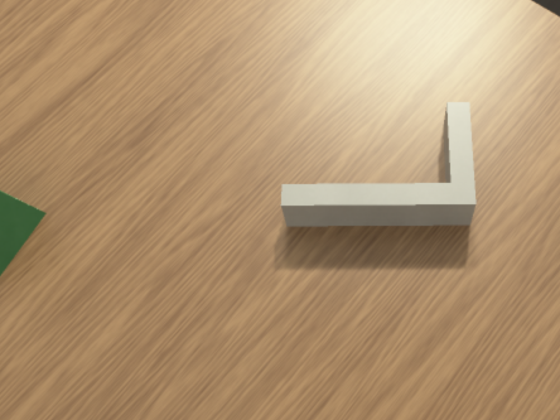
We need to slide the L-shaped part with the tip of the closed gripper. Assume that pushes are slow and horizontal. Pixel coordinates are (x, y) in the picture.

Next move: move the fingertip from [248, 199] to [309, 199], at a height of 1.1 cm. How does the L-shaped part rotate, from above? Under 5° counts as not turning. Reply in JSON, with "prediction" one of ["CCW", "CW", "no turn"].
{"prediction": "no turn"}
